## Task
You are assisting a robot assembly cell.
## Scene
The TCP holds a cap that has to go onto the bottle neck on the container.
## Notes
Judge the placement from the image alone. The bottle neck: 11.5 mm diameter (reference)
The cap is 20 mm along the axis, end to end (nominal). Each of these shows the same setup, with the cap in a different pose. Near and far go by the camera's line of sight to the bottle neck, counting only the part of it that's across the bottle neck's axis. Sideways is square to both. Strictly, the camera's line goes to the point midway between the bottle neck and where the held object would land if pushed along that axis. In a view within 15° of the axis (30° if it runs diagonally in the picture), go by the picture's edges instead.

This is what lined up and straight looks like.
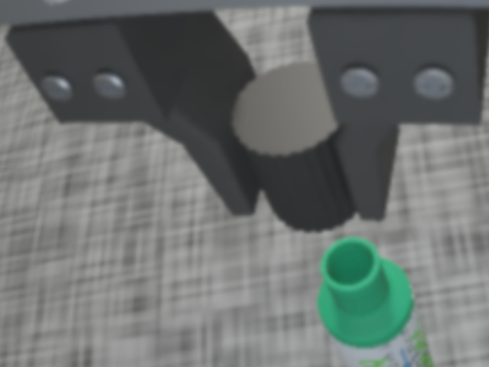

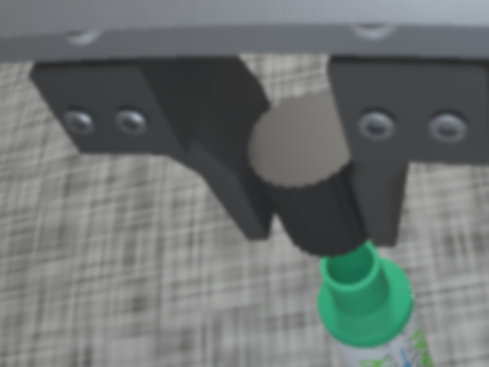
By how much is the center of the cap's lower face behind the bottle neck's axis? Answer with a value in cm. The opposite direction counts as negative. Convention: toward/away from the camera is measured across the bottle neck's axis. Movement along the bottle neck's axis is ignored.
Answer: -0.16
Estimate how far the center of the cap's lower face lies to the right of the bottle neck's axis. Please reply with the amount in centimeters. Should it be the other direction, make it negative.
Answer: 0.06
